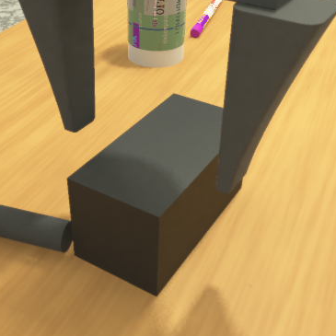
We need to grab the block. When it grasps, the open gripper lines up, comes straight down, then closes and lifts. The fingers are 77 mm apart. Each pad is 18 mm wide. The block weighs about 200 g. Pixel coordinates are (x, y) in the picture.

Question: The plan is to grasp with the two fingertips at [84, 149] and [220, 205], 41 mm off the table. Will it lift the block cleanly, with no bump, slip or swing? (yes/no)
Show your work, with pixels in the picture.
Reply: Way in: clear.
The fingers overlap it by 7 mm from their tips.
Width at the pads: 48 mm
Once gripped, the pads press on it head-on.
Weight: about 200 g
Center of mass: [166, 183], 19 mm horizontally from the middle of where it's gripped
The pads can hold that.
Answer: yes
